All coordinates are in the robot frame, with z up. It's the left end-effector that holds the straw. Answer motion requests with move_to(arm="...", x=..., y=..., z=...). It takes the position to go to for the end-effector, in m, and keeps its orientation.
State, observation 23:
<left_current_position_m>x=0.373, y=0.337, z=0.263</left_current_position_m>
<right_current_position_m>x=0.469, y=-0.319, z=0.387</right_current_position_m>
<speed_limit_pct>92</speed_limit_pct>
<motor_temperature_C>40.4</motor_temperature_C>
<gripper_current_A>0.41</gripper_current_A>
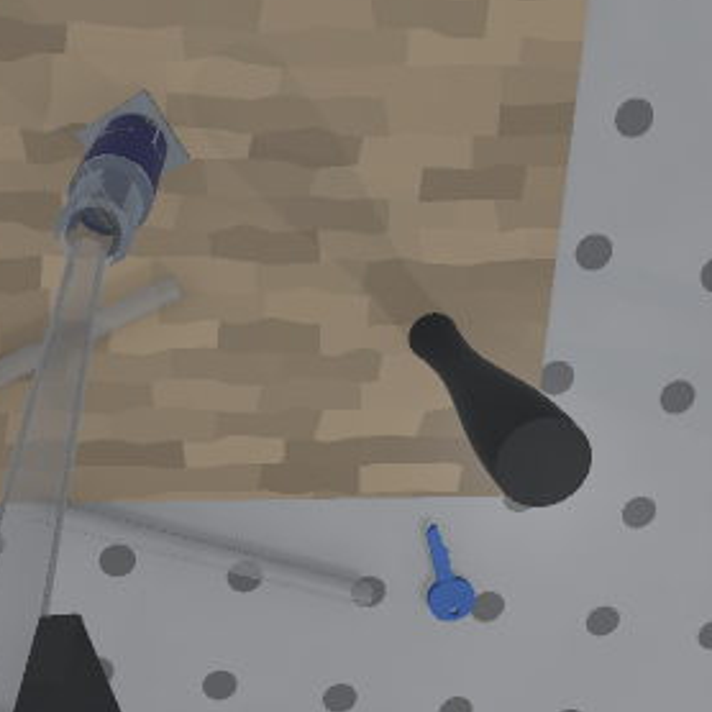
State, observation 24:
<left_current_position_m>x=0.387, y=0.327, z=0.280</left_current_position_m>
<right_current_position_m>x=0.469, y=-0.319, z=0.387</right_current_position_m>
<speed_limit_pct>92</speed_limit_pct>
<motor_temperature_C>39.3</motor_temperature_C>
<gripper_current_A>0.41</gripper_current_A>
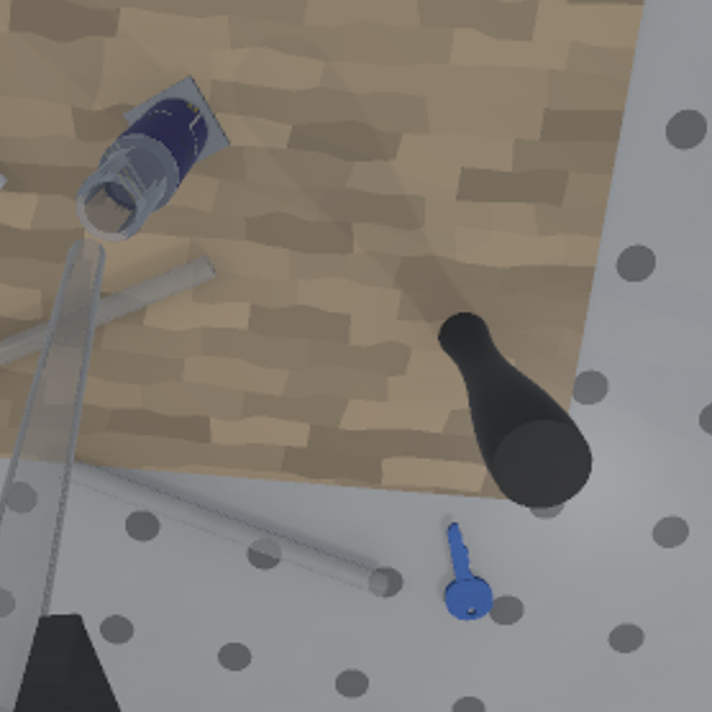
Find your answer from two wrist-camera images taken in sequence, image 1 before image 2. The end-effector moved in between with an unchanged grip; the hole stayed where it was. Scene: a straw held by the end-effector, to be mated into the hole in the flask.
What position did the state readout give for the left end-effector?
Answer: x=0.387, y=0.327, z=0.280

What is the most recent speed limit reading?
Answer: 92%
